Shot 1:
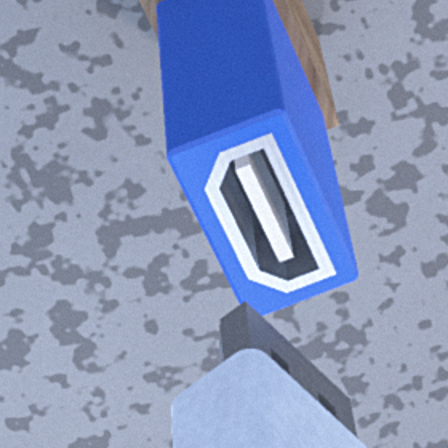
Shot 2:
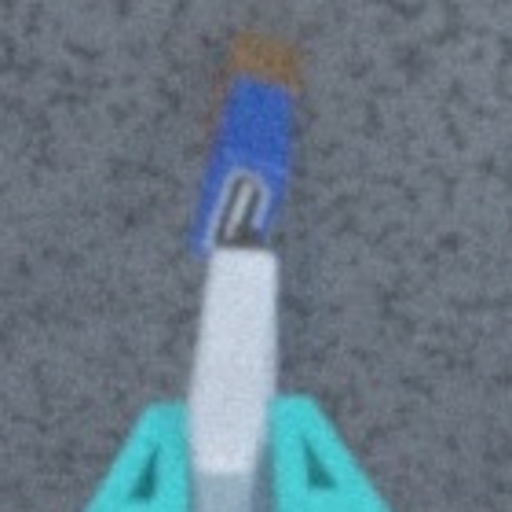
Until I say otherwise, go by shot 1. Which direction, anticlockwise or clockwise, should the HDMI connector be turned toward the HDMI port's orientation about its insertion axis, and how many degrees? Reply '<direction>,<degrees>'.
clockwise,18
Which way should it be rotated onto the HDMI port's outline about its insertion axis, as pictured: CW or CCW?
CW
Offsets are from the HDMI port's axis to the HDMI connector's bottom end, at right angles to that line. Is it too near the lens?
No
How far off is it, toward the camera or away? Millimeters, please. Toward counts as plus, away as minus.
-3.7 mm
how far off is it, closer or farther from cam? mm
farther, 3.7 mm
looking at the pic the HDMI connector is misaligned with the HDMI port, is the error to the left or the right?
to the left
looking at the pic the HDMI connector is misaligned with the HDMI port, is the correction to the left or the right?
to the right
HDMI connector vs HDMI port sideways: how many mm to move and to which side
0.9 mm, right
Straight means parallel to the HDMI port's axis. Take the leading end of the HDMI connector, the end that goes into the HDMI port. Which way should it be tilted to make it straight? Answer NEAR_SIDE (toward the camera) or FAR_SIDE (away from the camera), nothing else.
NEAR_SIDE
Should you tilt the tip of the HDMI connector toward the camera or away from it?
toward
